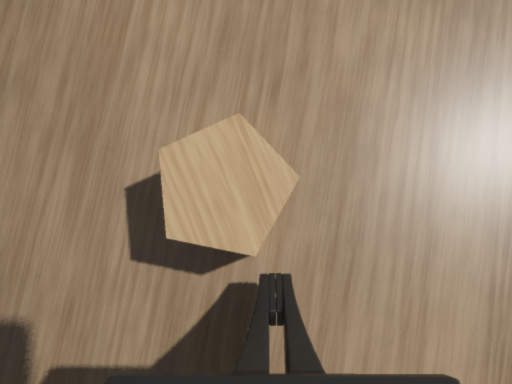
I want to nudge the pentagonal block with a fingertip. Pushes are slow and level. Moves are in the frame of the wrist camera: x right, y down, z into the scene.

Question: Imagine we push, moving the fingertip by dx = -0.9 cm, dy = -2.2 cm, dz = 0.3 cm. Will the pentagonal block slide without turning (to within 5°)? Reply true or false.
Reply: true

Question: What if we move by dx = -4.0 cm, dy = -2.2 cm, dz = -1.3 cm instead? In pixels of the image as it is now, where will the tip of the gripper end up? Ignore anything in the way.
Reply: (168, 228)
